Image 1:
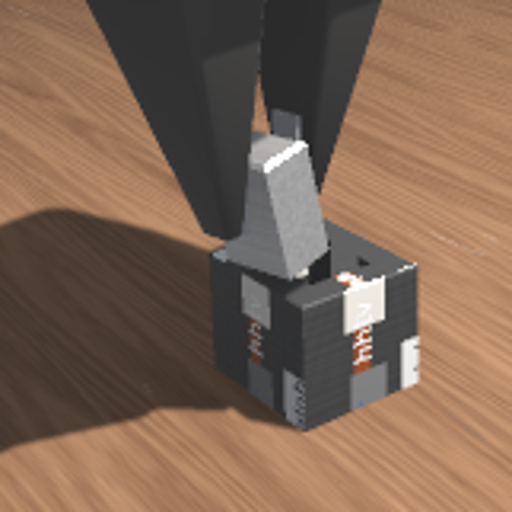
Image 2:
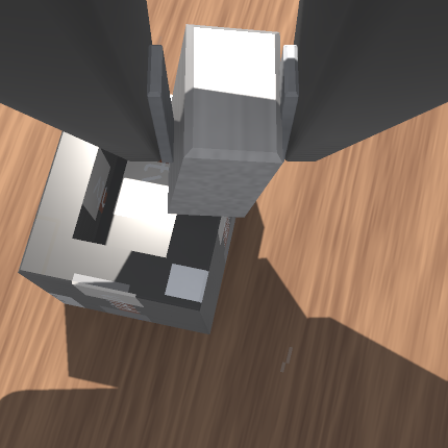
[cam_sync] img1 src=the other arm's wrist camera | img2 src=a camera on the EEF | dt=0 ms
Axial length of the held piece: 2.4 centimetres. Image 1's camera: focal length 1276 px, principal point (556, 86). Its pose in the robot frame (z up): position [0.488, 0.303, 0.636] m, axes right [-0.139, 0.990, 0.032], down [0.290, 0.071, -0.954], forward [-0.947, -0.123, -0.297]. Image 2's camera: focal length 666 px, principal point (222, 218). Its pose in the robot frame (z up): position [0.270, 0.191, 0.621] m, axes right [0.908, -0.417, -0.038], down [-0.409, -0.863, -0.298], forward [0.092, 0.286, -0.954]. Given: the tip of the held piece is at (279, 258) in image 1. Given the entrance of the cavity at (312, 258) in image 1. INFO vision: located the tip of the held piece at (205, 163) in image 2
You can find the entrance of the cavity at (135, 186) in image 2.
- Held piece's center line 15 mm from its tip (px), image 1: (263, 188)
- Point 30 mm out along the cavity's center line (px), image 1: (308, 110)
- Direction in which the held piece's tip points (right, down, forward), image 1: [0.10, 0.90, 0.43]
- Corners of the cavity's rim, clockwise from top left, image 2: (106, 120), (195, 137), (165, 257), (72, 238)
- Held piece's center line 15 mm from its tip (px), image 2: (222, 121)
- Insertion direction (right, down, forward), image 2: [0.04, 0.30, 0.95]
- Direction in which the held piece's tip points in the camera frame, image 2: [-0.16, 0.26, 0.95]
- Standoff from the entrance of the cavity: 0.004 m
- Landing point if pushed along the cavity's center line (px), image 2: (207, 174)
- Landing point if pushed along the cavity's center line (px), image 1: (280, 280)
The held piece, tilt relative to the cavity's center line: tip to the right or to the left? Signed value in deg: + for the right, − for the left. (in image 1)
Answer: +9
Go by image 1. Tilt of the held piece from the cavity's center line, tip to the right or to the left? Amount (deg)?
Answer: 9° right
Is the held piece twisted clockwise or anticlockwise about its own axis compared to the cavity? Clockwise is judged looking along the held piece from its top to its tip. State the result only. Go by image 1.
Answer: Anticlockwise
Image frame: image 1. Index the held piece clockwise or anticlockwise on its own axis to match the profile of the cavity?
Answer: Clockwise
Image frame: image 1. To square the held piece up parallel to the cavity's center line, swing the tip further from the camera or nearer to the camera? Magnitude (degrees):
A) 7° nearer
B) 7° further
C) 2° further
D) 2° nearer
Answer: A
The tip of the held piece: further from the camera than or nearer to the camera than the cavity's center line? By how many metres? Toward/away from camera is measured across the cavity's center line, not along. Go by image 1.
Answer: 0.009 m nearer
